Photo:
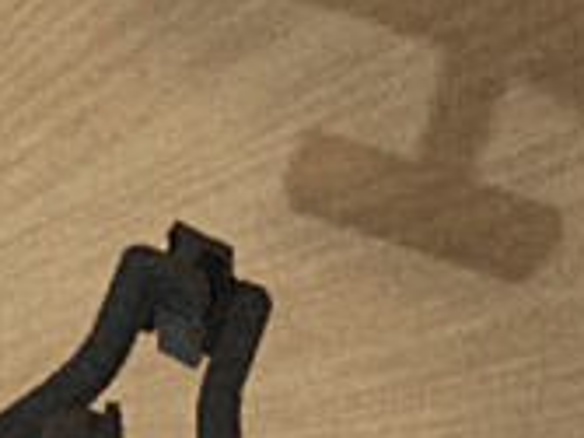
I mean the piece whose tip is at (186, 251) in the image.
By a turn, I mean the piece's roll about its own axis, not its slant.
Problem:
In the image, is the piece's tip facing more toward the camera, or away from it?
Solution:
Toward

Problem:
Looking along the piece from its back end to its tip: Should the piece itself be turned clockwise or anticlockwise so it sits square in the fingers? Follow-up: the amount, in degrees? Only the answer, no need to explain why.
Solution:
Clockwise, 8.6 deg
